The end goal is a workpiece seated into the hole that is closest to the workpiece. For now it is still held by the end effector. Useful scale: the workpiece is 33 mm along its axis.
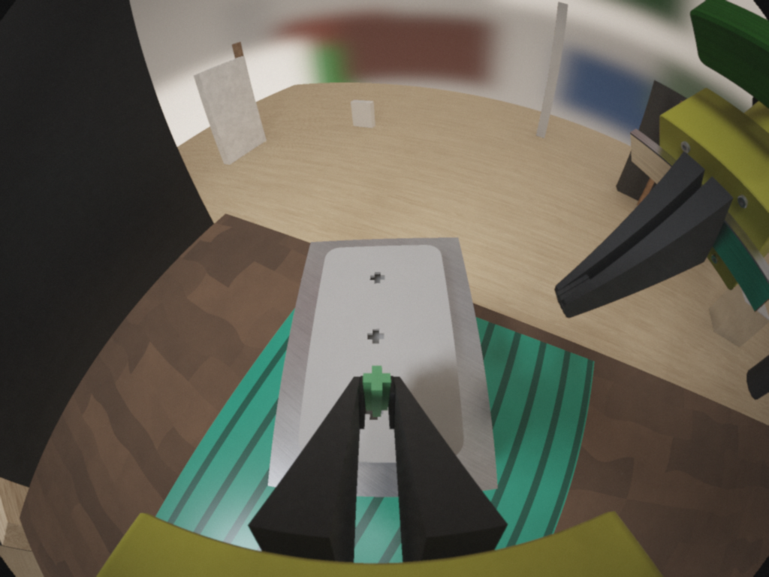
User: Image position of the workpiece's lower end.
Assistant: [376, 406]
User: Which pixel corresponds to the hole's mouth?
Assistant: [373, 410]
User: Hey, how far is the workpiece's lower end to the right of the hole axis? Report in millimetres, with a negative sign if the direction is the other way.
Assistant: 3
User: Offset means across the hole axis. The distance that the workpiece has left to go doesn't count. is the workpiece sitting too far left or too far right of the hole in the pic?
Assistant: too far right
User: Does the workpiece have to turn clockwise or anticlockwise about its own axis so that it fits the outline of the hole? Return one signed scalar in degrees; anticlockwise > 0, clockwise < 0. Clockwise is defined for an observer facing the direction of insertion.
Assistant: -1
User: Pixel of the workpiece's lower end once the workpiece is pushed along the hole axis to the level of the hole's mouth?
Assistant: [380, 417]
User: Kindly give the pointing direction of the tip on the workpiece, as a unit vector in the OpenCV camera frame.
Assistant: [-0.02, 0.66, 0.75]
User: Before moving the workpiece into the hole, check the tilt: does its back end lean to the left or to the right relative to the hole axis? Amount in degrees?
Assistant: 4° right
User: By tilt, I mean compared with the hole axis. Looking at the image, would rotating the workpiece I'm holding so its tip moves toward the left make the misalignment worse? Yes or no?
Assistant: Yes
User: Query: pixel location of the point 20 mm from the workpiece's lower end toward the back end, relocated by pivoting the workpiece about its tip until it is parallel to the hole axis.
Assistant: [373, 394]
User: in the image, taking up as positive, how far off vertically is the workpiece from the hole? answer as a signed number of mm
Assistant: -4 mm
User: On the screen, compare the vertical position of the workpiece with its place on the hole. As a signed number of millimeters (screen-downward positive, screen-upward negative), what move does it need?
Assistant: -4 mm
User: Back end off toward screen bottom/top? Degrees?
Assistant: Toward screen top, 3°
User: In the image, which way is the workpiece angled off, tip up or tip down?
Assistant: Tip down
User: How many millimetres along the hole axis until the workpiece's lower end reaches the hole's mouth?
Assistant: Can't tell exactly from nearly end-on: roughly 16 to 33 mm. A side view would help.
